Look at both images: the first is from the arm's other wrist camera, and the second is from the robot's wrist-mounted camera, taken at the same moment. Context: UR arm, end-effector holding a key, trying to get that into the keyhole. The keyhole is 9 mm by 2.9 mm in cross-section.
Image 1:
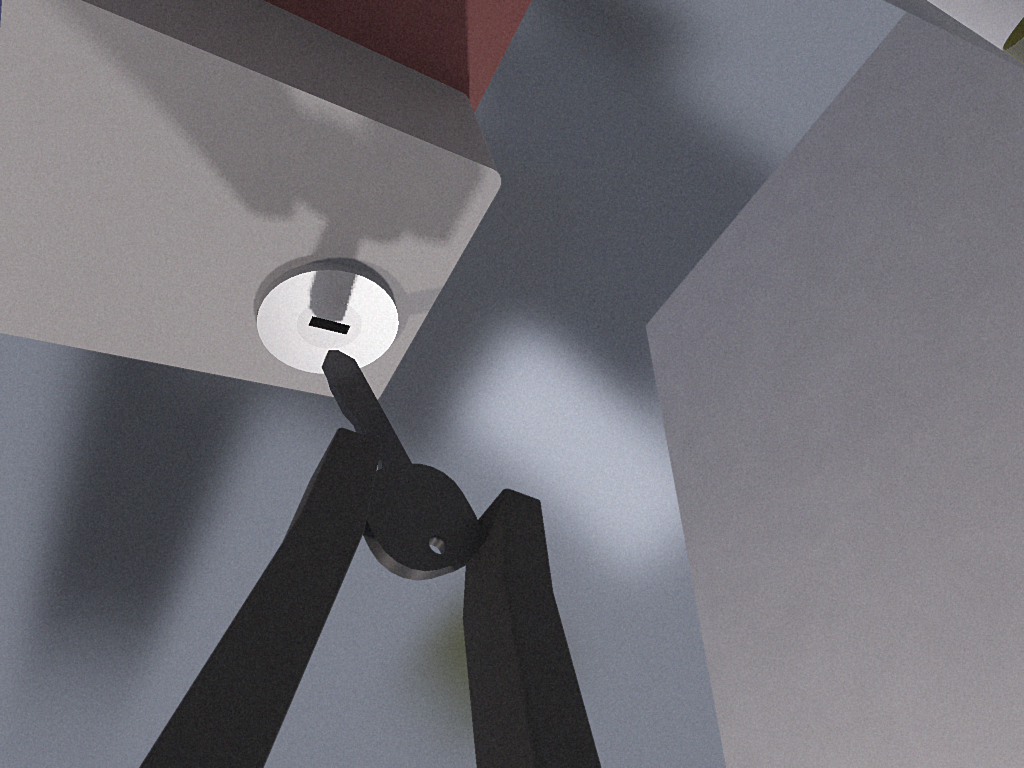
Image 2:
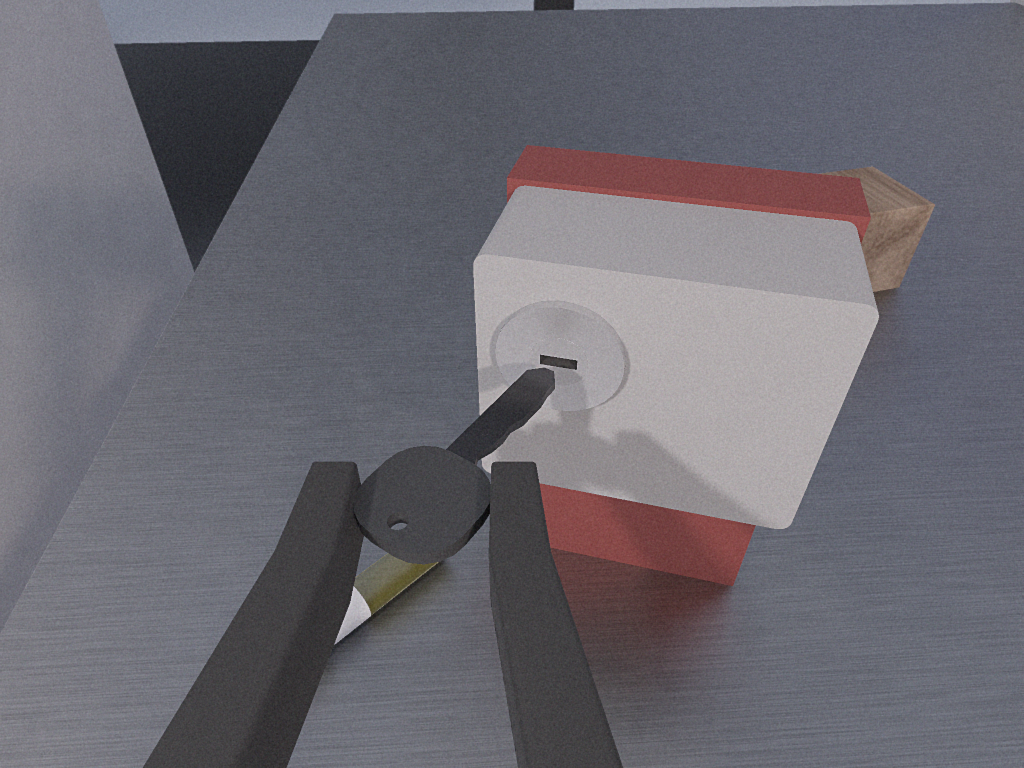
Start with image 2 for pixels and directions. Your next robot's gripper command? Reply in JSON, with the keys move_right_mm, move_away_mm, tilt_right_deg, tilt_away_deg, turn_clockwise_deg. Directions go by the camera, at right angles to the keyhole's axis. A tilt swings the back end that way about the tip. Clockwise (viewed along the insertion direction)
{"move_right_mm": 1.3, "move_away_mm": 1.9, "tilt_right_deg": 19, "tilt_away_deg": -5, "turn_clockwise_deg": 0}

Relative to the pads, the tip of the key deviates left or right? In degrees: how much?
34° right
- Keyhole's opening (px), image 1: (329,325)
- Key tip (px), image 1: (331,353)
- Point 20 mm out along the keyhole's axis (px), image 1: (333,388)
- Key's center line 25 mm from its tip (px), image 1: (377,439)
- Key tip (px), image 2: (549,373)
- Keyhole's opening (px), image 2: (558,362)
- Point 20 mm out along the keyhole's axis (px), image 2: (540,418)
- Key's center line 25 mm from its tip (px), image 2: (485,438)
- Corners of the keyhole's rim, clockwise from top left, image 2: (540,354), (577,360), (576,369), (539,364)
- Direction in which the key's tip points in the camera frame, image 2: [0.56, -0.55, 0.62]
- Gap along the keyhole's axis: 7.0 mm
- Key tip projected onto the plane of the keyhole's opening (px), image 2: (555,354)
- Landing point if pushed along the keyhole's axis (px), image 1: (330,332)
